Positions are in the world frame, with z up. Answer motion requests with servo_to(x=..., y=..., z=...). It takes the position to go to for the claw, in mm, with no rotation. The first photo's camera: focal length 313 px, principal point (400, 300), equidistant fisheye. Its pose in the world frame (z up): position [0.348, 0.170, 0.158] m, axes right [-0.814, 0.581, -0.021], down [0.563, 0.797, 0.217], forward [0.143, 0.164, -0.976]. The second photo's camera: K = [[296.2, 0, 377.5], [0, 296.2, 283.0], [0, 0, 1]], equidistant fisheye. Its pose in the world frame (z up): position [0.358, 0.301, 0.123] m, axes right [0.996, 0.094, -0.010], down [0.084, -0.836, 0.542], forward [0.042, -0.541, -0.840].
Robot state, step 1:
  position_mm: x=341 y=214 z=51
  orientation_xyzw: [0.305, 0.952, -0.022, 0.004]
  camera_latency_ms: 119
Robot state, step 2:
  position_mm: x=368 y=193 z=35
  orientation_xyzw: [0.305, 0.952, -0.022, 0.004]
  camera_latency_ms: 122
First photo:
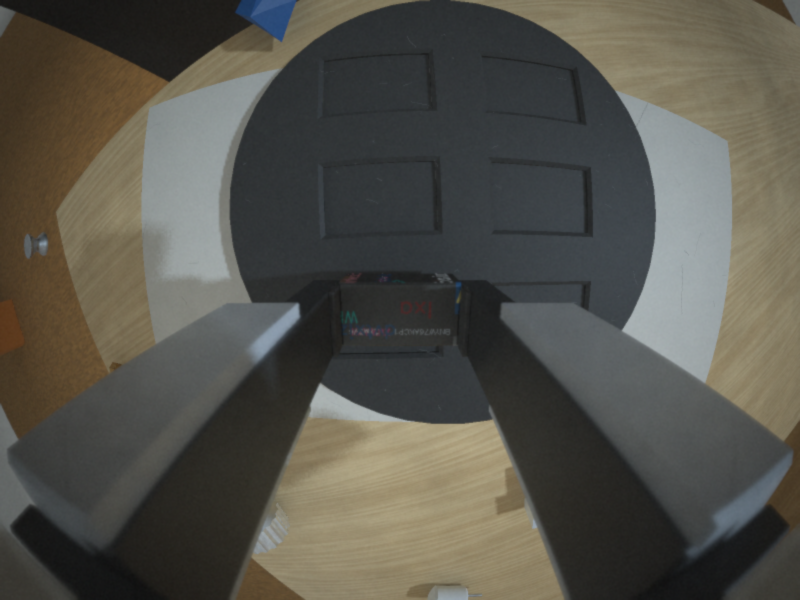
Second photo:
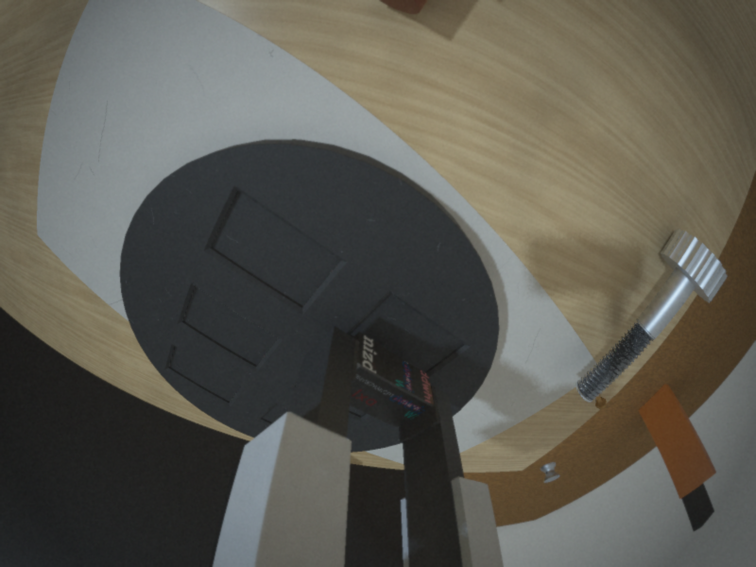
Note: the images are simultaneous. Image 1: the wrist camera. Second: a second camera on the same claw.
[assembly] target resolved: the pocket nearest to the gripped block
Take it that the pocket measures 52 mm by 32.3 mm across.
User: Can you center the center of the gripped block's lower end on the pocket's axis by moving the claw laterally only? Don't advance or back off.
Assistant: servo_to(x=382, y=200, z=35)

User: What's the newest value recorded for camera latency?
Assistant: 122 ms
